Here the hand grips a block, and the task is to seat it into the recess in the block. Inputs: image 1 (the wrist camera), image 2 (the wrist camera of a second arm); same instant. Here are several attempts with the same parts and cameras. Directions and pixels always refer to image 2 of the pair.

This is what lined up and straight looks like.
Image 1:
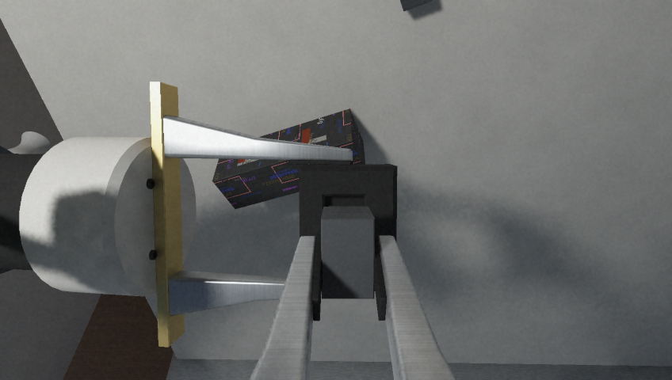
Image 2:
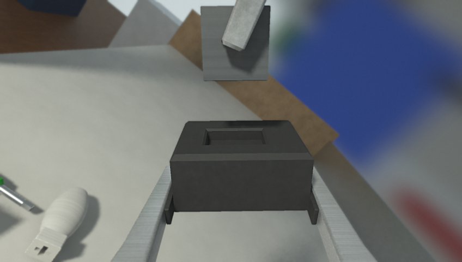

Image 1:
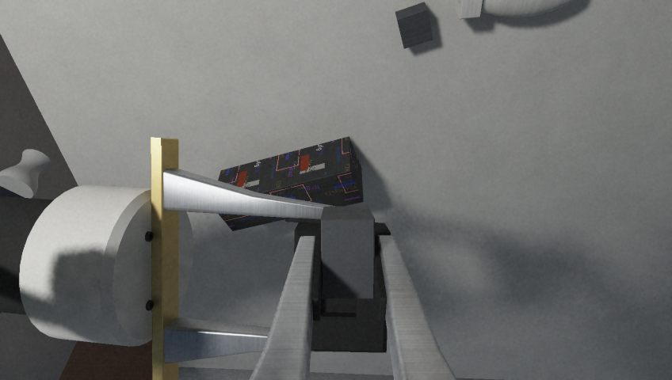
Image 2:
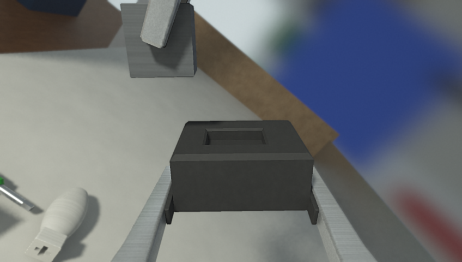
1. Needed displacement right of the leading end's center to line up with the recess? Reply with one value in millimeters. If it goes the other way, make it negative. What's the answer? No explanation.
27.6
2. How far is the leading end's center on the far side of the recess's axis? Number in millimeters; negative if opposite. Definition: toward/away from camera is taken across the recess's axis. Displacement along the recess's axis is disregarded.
5.1
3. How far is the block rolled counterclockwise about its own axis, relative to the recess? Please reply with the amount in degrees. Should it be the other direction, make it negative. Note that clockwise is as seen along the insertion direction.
2
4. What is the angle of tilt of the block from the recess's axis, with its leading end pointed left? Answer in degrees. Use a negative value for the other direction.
0
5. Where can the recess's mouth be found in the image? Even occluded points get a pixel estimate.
(235, 135)

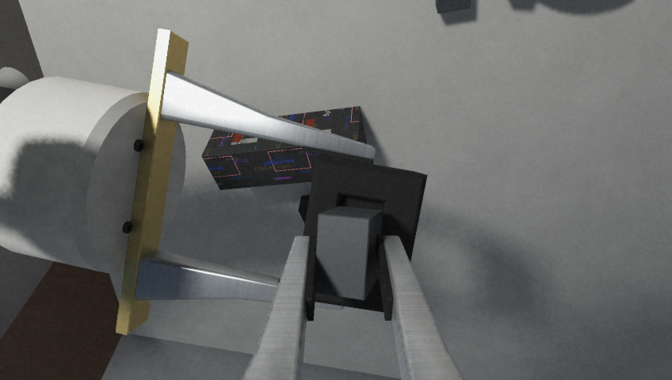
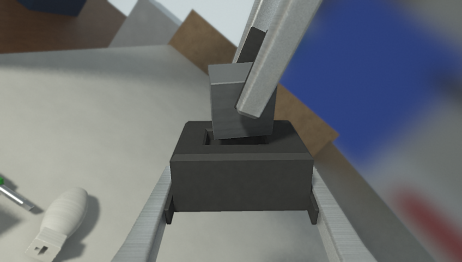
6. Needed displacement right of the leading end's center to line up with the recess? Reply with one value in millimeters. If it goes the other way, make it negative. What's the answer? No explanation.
-2.3
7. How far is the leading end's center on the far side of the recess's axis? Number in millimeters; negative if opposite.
1.0
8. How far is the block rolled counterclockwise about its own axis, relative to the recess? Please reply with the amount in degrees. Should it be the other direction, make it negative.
6
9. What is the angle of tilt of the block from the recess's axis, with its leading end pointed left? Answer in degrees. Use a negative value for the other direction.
0
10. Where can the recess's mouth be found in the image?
(235, 135)

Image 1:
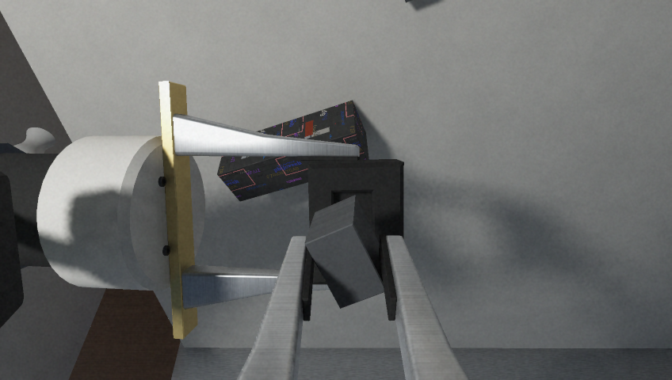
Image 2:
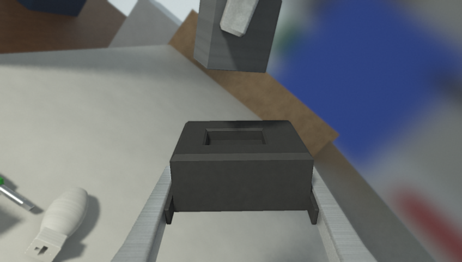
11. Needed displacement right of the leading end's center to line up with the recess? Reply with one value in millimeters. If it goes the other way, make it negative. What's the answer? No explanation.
2.3
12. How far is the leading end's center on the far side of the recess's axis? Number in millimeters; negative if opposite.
-2.5
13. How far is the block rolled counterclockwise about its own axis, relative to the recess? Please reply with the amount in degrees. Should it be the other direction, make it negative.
24
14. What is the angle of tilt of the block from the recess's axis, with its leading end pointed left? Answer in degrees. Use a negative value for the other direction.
10
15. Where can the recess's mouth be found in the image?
(235, 135)

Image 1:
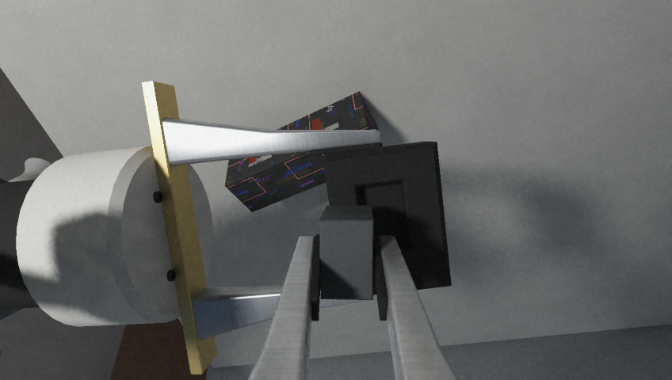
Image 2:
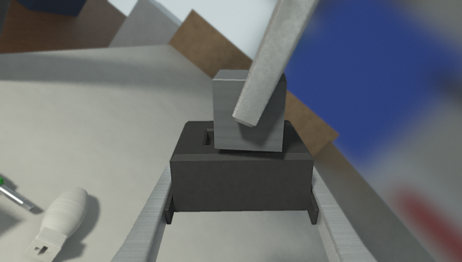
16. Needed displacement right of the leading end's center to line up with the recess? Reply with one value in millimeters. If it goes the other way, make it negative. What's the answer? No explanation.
-5.6
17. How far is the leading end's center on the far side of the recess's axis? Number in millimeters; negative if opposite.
-13.2
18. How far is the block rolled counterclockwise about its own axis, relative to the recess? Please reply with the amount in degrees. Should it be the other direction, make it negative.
-7
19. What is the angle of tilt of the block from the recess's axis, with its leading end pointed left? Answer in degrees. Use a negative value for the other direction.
0
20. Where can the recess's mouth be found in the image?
(235, 135)
